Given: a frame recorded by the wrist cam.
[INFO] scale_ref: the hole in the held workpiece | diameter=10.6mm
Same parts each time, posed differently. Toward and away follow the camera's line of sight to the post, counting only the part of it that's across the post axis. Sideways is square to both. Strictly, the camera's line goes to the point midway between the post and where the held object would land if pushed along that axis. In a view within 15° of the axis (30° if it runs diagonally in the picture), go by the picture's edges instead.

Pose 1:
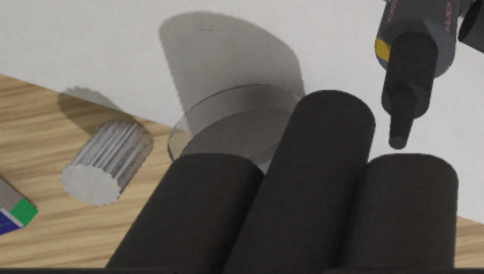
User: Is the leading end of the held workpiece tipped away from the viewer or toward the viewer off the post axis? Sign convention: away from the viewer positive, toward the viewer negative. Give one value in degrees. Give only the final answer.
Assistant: 0
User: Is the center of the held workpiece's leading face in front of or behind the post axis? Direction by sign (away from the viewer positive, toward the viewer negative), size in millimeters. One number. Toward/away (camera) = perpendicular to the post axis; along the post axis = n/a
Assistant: -4.1
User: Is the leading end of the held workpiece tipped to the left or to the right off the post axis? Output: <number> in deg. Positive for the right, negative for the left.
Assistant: 0

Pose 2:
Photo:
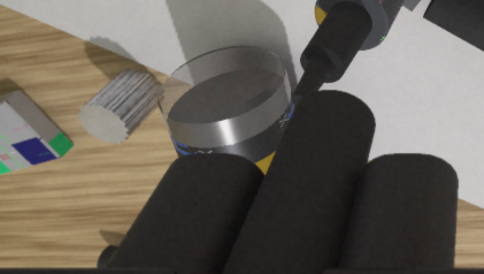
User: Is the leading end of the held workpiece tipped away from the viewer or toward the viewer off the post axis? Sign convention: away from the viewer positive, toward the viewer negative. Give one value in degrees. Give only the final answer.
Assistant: 5
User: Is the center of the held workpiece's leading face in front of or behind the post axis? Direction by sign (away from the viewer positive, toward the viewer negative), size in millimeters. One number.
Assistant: -10.3
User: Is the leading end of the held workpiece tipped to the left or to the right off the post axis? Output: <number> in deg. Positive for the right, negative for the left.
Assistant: -7

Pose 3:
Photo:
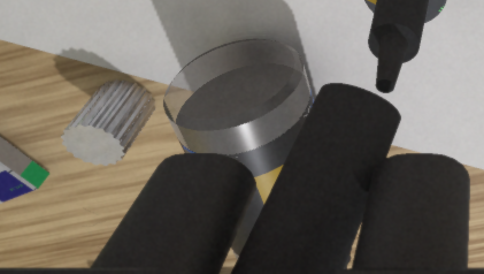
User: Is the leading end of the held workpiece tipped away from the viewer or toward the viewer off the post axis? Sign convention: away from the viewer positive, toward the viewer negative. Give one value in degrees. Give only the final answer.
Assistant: -26
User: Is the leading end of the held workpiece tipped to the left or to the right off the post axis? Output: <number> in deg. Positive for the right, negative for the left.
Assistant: 10

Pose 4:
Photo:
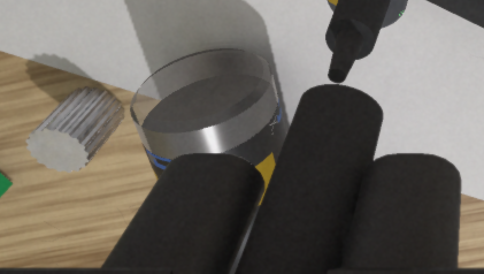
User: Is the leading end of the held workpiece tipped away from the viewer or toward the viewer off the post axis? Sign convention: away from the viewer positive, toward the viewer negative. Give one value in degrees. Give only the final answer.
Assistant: -15
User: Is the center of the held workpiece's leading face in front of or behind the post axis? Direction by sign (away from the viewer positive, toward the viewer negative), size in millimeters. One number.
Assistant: 0.2

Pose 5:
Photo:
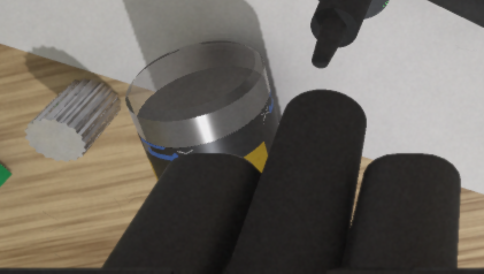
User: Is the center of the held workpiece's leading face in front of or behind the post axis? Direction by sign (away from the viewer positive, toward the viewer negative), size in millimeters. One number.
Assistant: 1.5
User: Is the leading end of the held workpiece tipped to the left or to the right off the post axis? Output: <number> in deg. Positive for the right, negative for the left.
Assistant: -4

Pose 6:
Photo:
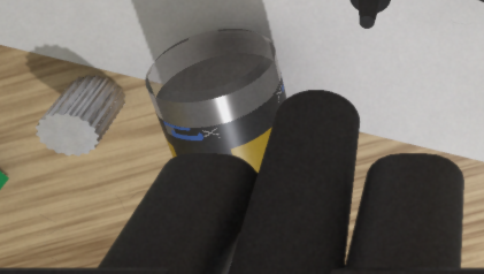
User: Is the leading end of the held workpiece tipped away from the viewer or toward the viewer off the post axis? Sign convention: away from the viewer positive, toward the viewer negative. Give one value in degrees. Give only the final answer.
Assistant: 0
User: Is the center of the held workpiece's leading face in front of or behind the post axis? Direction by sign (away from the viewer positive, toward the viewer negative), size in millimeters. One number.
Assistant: 3.1
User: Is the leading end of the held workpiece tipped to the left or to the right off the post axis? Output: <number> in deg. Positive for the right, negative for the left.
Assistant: 0

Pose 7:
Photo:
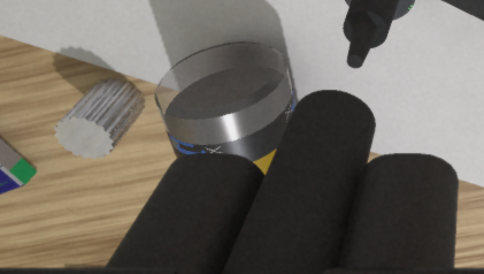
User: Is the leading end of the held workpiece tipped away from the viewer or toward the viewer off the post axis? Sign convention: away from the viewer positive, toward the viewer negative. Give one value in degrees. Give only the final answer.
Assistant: 0
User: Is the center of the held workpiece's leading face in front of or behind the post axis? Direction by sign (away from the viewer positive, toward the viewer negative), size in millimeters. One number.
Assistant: 0.0
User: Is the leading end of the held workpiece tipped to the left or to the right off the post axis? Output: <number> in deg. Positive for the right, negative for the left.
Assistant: 0

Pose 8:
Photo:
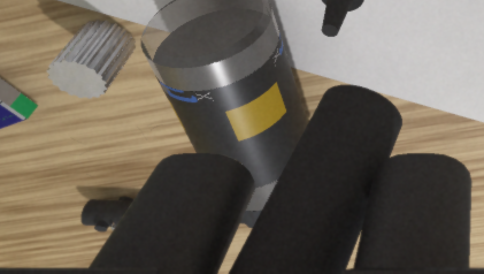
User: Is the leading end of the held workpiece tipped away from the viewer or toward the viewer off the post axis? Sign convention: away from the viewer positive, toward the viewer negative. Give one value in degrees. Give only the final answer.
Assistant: -9
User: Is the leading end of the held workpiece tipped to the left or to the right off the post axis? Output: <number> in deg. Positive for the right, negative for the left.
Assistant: 11
